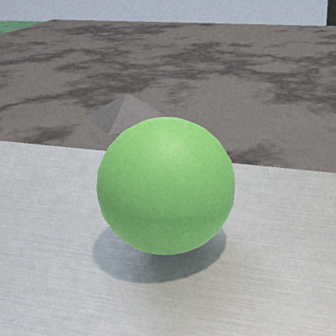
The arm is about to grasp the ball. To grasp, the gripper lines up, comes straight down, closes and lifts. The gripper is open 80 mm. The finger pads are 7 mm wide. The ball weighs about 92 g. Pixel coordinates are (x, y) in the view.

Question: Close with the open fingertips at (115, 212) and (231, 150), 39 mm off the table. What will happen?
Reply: It's held firmly, and lifts cleanly.
